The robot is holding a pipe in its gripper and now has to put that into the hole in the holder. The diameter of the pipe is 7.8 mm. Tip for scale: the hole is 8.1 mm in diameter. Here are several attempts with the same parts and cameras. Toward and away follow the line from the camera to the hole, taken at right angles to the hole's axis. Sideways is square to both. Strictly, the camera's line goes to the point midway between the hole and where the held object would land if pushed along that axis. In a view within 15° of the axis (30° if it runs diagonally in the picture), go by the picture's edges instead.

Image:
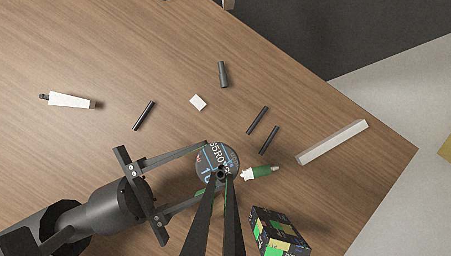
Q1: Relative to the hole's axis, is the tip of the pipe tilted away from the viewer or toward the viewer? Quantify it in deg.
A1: away, 21.2°
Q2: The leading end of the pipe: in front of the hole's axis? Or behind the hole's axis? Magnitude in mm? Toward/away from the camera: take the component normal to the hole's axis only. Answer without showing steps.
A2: behind, 10.7 mm
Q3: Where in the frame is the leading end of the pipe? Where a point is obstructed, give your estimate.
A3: (223, 179)
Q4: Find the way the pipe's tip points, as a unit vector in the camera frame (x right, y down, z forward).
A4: [0.06, 0.32, 0.95]

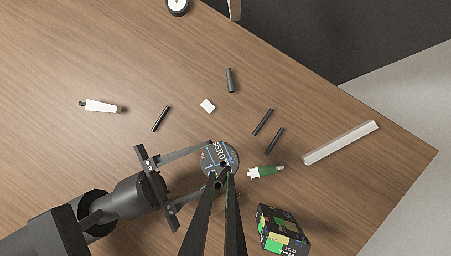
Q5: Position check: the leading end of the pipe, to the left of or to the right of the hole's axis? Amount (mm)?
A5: right, 5.2 mm
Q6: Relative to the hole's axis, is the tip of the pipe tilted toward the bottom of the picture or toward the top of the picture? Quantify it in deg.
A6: up, 0.4°
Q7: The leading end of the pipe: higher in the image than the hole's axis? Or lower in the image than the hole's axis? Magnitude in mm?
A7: lower, 0.5 mm
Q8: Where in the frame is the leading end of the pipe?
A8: (227, 169)
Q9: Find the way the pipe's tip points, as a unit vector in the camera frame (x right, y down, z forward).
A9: [0.18, -0.01, 0.98]

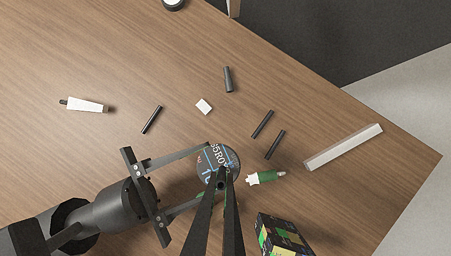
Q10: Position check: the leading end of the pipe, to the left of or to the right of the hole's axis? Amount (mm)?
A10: 0.0 mm
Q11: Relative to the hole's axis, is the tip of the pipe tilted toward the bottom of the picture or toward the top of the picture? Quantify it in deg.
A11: up, 2.0°
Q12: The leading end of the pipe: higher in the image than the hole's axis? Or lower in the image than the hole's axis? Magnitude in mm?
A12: 0.0 mm
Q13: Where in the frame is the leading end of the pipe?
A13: (222, 169)
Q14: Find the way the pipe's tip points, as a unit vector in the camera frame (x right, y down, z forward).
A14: [0.04, 0.00, 1.00]

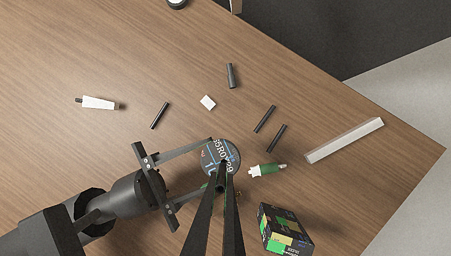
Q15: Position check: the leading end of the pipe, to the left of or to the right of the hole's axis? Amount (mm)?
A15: left, 1.2 mm
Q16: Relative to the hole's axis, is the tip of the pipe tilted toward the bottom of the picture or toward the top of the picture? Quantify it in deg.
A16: up, 6.3°
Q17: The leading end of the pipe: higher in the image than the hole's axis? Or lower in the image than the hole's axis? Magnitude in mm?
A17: lower, 0.3 mm
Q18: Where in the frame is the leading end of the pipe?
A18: (222, 165)
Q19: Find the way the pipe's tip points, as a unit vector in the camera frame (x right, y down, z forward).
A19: [0.05, -0.12, 0.99]
